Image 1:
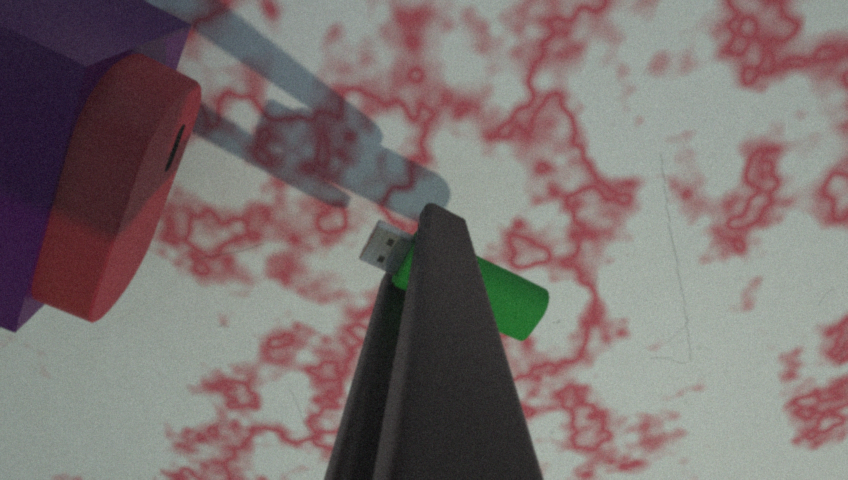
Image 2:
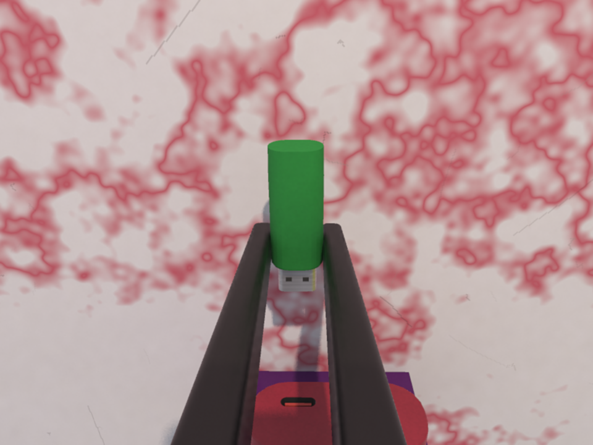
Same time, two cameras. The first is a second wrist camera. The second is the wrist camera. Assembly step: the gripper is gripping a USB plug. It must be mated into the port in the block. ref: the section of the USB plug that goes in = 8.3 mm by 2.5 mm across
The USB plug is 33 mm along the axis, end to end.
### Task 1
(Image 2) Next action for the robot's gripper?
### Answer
It's lined up and straight, so guide it straight in.
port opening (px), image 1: (174, 148)
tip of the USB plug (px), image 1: (368, 239)
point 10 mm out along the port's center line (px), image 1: (234, 176)
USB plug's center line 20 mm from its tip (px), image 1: (471, 286)
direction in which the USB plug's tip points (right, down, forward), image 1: [-0.89, -0.42, -0.20]
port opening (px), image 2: (298, 401)
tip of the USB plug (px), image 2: (297, 288)
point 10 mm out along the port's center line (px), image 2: (298, 371)
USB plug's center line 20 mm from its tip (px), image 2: (296, 206)
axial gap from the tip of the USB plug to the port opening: 34.1 mm
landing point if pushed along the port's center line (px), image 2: (298, 402)
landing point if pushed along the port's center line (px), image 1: (174, 148)
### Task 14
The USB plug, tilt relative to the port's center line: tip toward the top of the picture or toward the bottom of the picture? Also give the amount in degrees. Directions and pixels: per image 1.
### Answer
0.3° down
